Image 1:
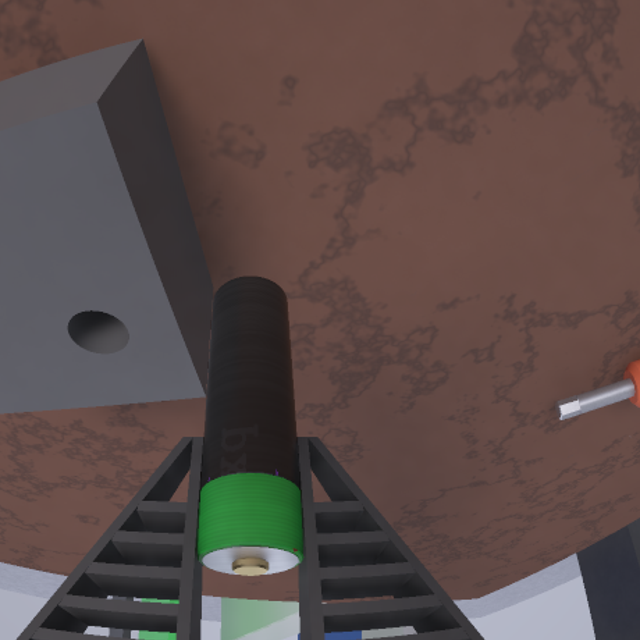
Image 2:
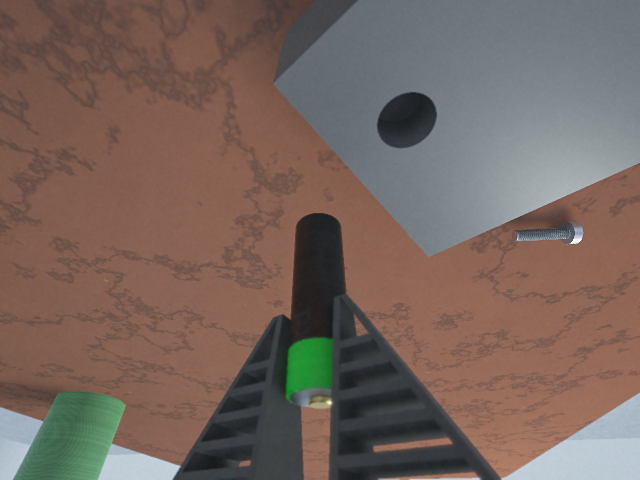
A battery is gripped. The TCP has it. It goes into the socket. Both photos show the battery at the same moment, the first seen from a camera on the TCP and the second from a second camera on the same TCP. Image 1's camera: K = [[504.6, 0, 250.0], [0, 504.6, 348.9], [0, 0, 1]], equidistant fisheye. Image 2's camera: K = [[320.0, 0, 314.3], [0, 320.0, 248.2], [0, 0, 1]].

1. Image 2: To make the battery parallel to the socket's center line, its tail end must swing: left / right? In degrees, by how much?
0°

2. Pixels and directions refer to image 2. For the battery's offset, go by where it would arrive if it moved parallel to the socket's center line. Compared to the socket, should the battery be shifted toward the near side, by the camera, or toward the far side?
Toward the near side, 26 mm.
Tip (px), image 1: (250, 303)
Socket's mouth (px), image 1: (98, 333)
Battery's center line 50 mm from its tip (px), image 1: (250, 562)
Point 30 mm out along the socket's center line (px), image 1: (71, 446)
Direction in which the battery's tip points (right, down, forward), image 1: [0.00, -0.75, 0.66]
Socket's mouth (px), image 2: (406, 122)
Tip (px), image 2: (318, 229)
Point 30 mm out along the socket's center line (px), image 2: (435, 197)
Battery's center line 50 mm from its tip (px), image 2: (320, 398)
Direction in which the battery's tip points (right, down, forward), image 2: [0.00, -0.75, 0.66]
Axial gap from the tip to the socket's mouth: 7 mm
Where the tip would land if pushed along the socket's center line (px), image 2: (318, 214)
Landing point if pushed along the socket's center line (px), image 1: (250, 280)
